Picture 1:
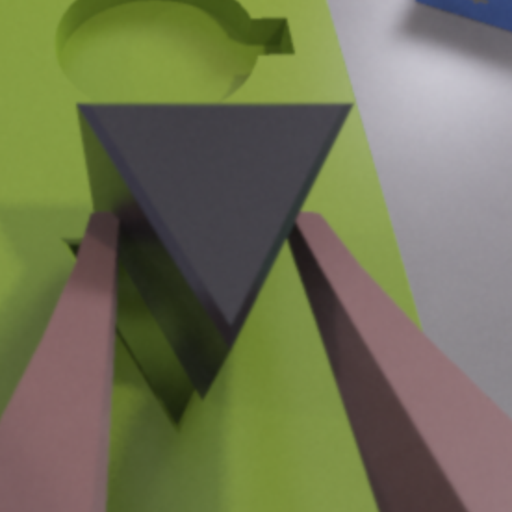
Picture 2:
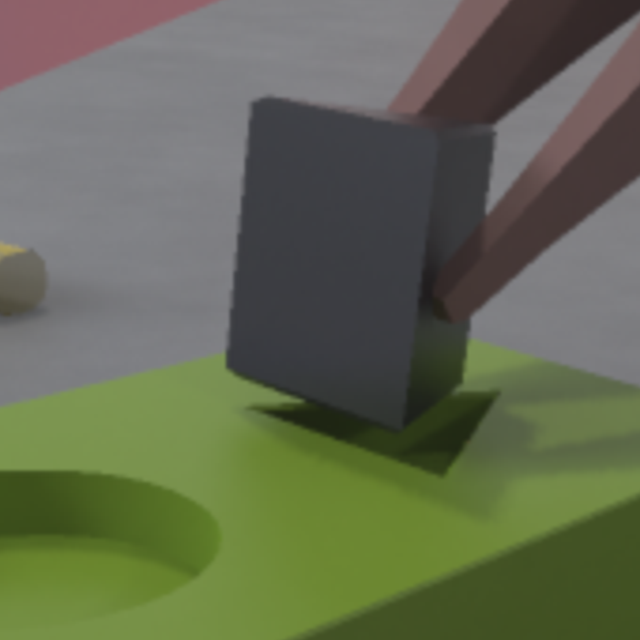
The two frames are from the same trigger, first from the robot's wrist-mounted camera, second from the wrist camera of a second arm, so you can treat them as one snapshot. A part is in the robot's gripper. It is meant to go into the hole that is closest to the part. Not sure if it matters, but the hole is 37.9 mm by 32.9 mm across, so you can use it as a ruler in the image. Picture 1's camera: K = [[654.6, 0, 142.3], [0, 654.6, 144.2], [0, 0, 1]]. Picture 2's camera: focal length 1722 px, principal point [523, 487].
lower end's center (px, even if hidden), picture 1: [196, 274]
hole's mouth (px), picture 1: [170, 294]
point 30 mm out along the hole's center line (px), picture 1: [178, 205]
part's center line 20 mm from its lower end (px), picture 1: [206, 232]
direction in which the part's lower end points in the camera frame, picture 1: [0.00, 0.49, 0.87]
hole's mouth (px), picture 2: [396, 422]
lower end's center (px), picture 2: [362, 400]
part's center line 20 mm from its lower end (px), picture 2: [379, 263]
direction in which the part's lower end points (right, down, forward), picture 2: [-0.14, 0.96, 0.26]
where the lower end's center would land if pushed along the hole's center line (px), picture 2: [362, 418]
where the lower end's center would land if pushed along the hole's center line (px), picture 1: [195, 281]
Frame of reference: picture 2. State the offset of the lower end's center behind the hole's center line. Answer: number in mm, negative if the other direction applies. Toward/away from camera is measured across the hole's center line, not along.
1.5
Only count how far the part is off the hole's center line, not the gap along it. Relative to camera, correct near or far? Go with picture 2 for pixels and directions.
Near
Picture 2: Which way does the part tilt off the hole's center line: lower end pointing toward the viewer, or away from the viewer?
toward
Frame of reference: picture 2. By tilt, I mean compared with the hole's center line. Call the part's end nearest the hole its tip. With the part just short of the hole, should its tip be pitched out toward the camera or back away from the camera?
Back away from the camera
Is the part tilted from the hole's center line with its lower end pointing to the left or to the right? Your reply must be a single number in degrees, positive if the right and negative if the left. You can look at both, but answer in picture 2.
-6
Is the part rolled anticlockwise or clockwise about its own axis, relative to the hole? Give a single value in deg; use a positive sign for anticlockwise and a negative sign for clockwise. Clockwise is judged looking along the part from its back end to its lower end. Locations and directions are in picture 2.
-1
